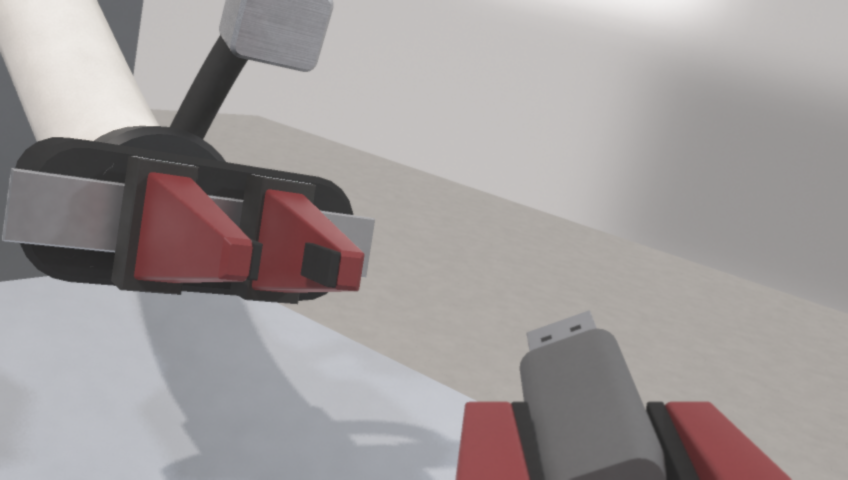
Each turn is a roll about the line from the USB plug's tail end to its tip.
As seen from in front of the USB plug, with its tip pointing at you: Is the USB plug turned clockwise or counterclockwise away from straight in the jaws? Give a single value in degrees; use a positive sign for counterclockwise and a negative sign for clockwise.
-22

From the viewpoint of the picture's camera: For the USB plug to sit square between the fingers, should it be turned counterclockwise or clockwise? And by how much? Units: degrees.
22 deg clockwise

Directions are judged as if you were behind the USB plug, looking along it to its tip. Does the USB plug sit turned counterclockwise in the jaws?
Yes

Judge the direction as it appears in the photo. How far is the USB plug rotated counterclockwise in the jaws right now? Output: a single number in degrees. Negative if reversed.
22
